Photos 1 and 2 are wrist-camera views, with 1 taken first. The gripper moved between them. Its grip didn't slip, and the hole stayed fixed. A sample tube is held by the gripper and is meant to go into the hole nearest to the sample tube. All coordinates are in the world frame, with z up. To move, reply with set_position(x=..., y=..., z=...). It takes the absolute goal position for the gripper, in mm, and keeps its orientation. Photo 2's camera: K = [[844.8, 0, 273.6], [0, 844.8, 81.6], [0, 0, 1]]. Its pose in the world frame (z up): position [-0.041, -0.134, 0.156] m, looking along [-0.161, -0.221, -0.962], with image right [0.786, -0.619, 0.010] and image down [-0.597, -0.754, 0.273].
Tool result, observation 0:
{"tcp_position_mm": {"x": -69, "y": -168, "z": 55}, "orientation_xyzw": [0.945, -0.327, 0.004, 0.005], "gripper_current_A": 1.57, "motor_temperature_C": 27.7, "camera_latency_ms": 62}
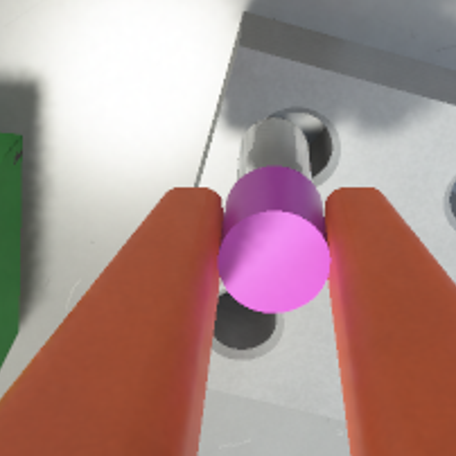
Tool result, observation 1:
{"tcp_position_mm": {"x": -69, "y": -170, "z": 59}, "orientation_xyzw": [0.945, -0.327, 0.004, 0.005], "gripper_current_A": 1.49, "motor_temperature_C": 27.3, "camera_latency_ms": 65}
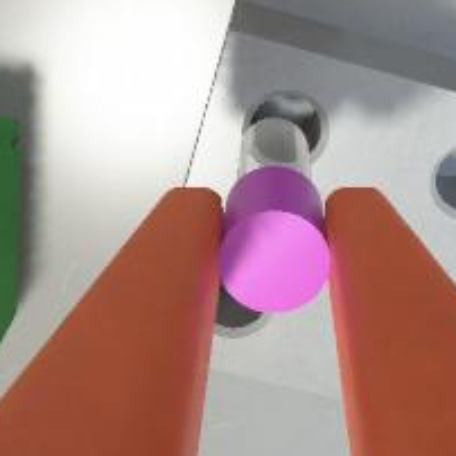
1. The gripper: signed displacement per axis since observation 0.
{"x": 0, "y": -2, "z": 4}

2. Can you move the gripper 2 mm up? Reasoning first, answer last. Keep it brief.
Now at {"x": -69, "y": -170, "z": 59}
Move by {"x": 0, "y": 0, "z": 2}
x: -69 + 0 = -69
y: -170 + 0 = -170
z: 59 + 2 = 61
Final answer: set_position(x=-69, y=-170, z=61)

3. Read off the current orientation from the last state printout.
[0.945, -0.327, 0.004, 0.005]
